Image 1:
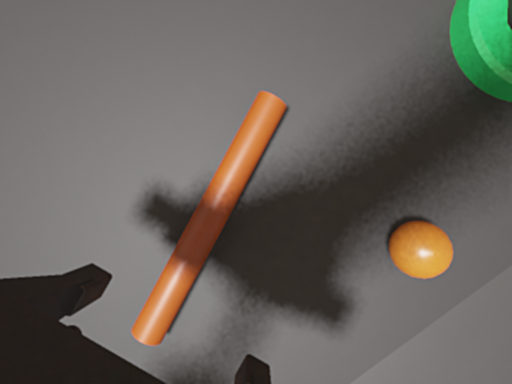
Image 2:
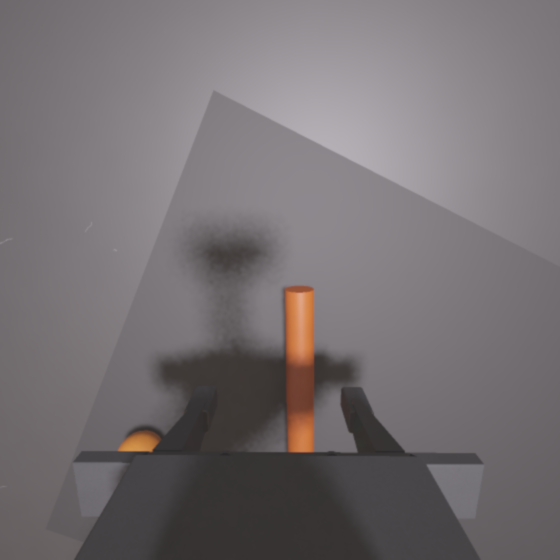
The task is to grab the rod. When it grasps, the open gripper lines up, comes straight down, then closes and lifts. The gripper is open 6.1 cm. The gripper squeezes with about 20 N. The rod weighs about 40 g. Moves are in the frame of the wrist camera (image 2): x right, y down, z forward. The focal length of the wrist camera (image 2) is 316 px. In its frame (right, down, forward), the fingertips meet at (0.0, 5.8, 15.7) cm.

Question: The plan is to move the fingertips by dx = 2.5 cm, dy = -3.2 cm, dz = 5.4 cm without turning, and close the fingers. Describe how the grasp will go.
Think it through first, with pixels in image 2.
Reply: Open fingertips: (270, 318) and (361, 318)
Their height above the table: 0.7 cm
Way in: clear.
The fingers overlap it by 1.2 cm from their tips.
Width at the pads: 1.9 cm
Once gripped, the pads press on it head-on.
Weight: about 40 g
Center of mass: (300, 396), 5.7 cm horizontally from the middle of where it's gripped
The pads can hold that.
Answer: It's held firmly, and lifts cleanly.

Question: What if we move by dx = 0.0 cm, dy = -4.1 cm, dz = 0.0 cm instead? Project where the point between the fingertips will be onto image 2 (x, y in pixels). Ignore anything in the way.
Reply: (278, 313)

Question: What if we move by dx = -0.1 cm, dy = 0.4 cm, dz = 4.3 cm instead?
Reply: (277, 377)

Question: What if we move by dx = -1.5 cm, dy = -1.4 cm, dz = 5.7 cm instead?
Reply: (257, 345)

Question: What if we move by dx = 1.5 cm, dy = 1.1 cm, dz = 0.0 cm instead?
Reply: (309, 418)

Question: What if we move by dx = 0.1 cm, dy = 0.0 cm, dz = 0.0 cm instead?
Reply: (280, 396)

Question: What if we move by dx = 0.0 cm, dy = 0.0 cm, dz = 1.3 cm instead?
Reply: (279, 387)

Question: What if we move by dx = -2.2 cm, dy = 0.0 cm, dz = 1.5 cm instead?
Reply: (238, 386)

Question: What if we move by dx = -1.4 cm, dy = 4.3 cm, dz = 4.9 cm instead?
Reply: (258, 434)
